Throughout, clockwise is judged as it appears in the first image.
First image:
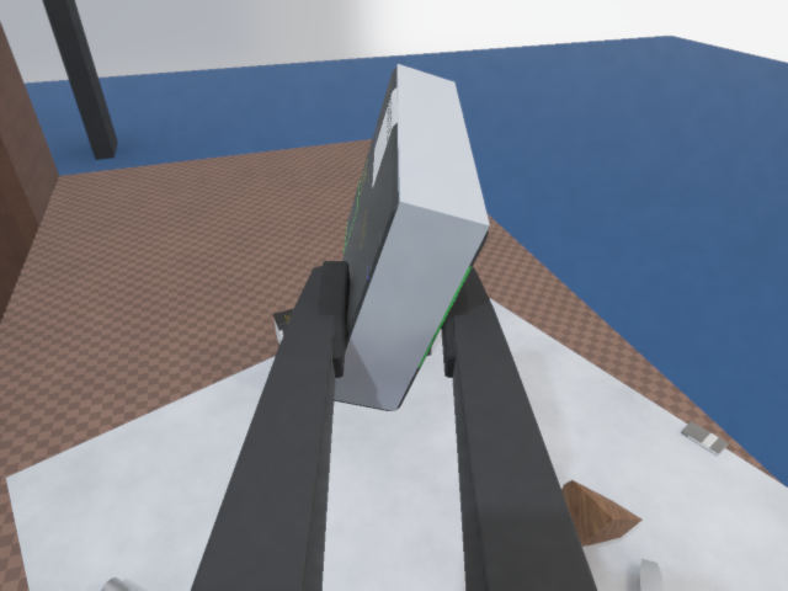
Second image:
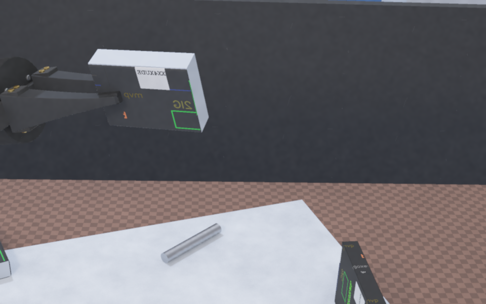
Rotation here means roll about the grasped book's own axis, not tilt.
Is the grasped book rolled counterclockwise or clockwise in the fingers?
Clockwise

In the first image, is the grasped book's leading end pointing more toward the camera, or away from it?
Away

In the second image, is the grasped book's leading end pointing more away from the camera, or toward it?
Toward
